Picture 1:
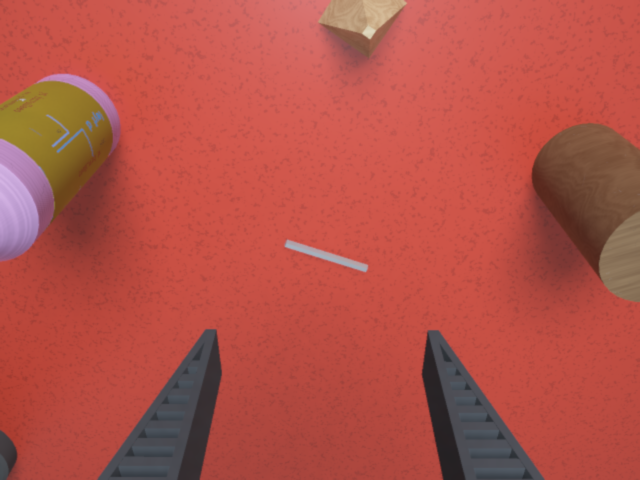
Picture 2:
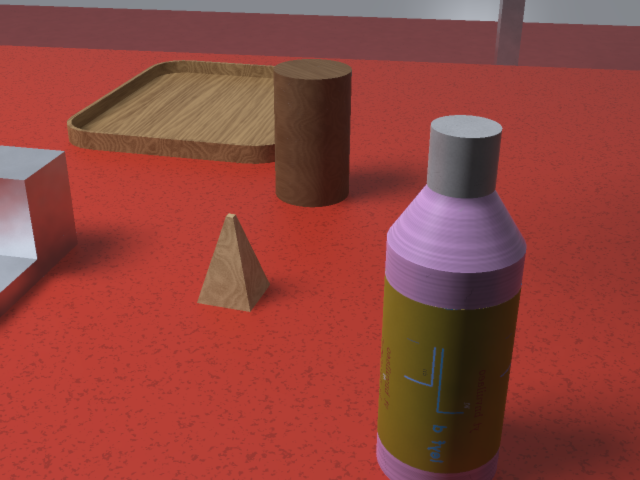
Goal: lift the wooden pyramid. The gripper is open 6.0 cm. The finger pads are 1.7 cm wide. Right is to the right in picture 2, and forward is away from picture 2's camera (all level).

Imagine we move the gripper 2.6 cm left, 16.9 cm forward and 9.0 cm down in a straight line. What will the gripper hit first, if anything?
Nothing
